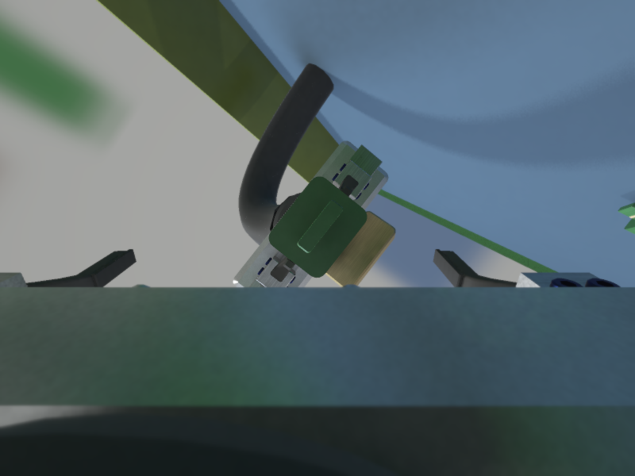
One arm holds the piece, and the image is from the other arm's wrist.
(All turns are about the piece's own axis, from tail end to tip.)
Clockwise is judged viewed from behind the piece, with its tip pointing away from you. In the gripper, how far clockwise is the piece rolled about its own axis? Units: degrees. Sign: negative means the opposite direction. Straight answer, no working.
0
